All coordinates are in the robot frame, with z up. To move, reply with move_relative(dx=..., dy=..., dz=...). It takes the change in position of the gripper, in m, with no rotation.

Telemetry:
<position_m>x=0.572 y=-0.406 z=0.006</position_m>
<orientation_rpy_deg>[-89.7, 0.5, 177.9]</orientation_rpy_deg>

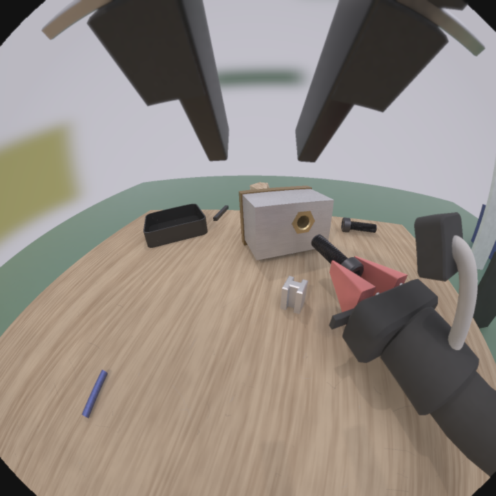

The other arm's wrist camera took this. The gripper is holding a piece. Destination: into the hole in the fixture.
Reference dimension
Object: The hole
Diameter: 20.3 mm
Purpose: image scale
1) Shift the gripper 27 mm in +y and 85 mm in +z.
move_relative(dx=0.000, dy=0.027, dz=0.085)
